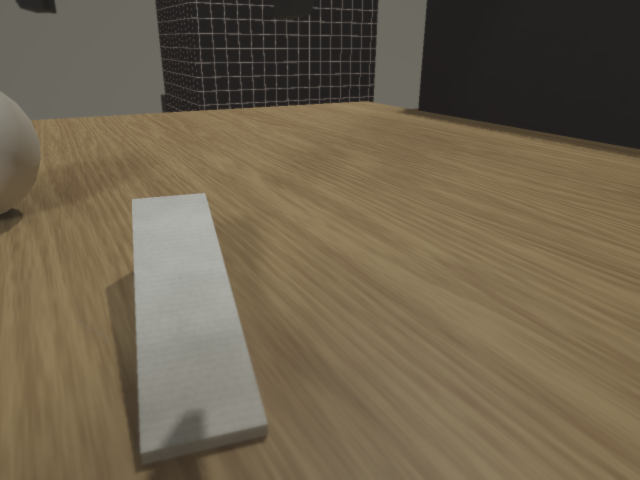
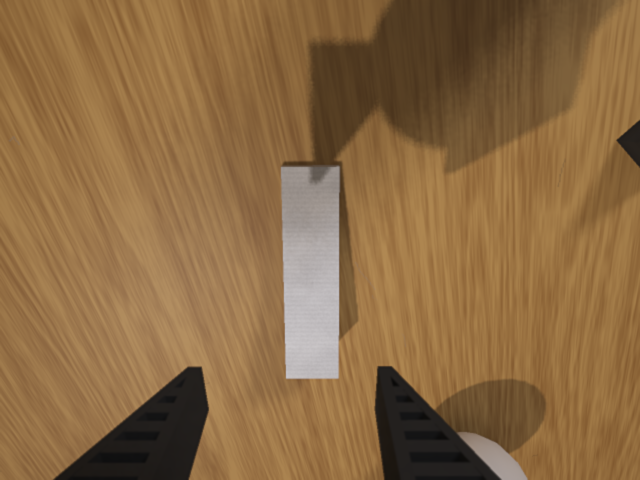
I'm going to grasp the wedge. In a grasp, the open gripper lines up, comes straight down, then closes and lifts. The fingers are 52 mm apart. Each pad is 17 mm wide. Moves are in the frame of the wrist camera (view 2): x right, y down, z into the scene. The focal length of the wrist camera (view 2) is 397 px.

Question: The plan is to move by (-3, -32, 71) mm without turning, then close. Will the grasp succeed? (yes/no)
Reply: yes

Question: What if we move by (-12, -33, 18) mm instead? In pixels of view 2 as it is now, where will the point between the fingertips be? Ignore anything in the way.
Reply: (259, 275)

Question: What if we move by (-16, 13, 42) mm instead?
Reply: (258, 382)
